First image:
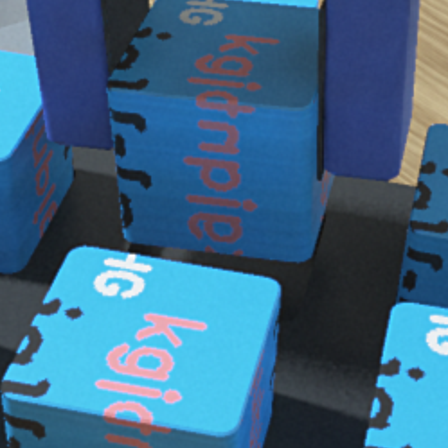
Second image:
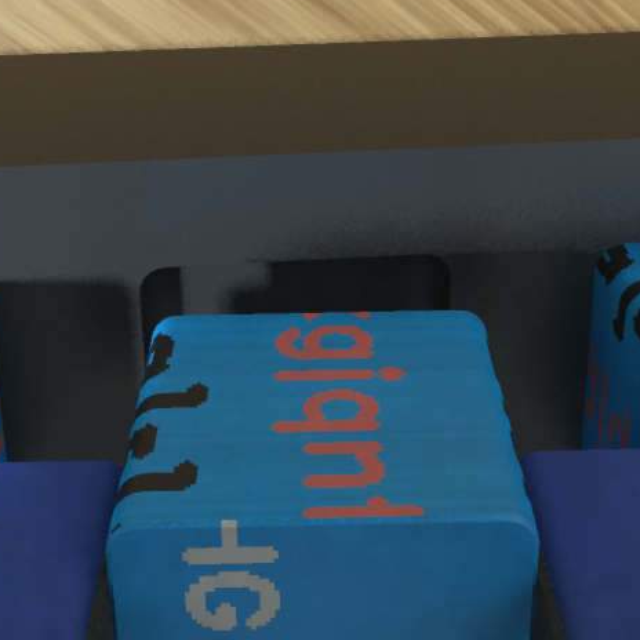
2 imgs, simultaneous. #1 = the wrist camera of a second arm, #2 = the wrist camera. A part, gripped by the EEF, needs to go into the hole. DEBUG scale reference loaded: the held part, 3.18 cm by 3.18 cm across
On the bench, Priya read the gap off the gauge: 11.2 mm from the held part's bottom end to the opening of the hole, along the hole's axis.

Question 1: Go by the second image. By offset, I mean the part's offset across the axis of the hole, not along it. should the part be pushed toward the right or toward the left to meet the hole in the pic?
toward the left
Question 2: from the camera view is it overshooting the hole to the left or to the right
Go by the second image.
to the right
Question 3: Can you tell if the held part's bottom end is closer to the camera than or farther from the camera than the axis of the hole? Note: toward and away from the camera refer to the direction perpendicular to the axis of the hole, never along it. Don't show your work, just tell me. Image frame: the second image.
Closer
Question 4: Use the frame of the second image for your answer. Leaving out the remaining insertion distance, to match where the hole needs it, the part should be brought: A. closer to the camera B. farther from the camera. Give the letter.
B
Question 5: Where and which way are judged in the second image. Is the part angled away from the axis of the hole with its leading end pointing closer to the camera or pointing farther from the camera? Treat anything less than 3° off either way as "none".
none
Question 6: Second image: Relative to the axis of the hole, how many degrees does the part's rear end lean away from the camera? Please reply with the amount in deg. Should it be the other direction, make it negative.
-0.5
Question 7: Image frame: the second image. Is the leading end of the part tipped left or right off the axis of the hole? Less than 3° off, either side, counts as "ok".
Right
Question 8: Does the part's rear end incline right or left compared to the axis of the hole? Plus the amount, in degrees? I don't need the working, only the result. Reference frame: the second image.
3.8° left
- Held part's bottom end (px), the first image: (235, 197)
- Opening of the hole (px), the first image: (224, 248)
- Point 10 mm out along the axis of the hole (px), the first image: (225, 204)
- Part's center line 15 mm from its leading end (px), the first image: (232, 125)
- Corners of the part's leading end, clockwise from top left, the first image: (170, 137), (340, 156), (309, 265), (120, 242)
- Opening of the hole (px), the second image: (299, 394)
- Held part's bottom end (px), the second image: (321, 450)
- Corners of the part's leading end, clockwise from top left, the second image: (151, 314), (485, 307), (475, 573), (171, 580)
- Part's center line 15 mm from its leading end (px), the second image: (323, 555)
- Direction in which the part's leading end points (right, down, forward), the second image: [-0.02, -0.36, 0.93]
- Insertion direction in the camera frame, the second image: [-0.09, -0.36, 0.93]
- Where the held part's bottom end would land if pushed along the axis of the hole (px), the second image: (313, 386)
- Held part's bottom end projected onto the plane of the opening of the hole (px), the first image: (233, 246)
